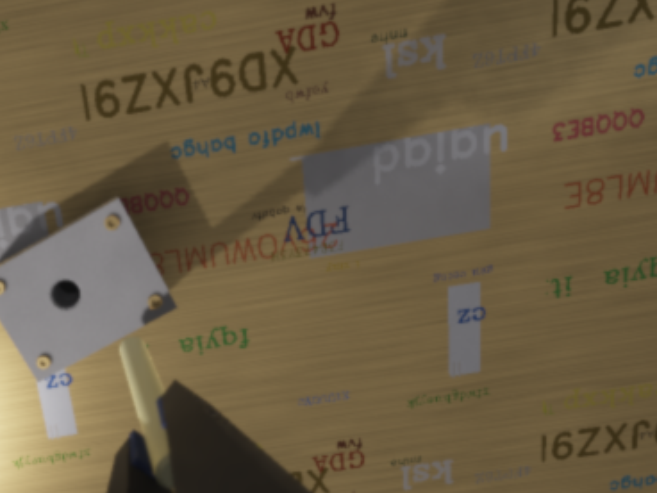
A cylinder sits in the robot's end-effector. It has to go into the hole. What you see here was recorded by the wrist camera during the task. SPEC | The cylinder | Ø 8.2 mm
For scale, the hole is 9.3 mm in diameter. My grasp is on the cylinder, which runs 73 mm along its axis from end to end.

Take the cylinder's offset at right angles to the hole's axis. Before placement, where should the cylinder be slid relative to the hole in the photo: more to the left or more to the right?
It should be slid more to the left.
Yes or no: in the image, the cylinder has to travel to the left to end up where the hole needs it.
Yes
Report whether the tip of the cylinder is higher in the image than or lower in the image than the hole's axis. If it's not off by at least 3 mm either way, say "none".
lower
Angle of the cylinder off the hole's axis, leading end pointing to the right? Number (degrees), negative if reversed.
-4
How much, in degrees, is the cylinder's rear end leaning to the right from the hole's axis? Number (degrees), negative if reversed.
4
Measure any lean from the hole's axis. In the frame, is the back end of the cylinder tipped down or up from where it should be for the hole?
down
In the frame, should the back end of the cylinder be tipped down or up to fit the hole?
up
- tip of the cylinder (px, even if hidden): (132, 347)
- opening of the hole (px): (66, 294)
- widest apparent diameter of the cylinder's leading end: 20 px
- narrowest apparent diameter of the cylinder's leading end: 19 px
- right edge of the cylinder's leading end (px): (142, 347)
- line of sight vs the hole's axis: 12°
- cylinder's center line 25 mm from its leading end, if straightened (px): (136, 373)
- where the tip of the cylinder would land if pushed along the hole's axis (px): (131, 339)
